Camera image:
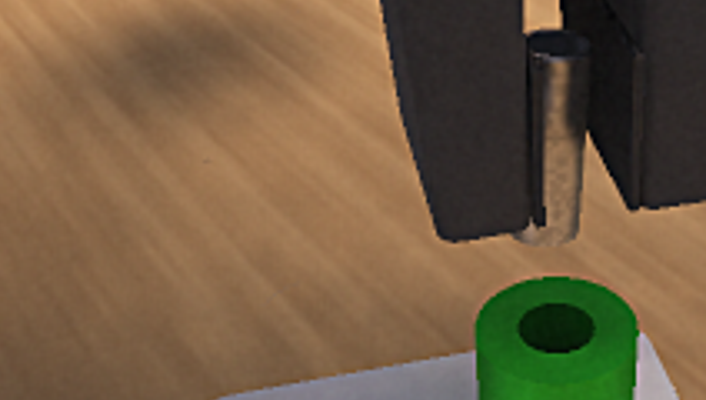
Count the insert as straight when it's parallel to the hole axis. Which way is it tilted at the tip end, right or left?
left
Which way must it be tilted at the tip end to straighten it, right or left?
right
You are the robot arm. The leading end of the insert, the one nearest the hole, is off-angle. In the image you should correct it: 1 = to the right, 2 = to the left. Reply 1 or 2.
1
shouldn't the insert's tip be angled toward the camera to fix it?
no
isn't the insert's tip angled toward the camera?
yes
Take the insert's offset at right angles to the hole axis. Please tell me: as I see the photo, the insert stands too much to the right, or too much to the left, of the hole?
Too much to the left
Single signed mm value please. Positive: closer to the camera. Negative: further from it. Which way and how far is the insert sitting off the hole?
-4.4
